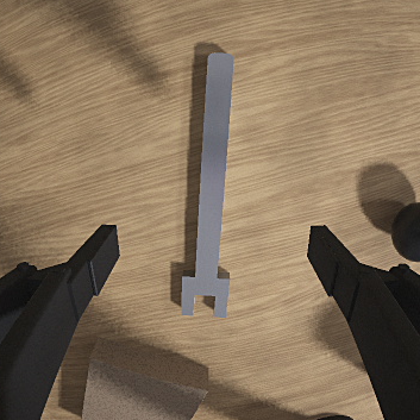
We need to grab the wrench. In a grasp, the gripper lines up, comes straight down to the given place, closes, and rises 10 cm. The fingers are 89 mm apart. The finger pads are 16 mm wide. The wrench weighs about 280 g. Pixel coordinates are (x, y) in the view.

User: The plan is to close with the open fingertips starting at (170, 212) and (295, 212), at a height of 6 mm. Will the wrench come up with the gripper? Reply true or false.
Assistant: true
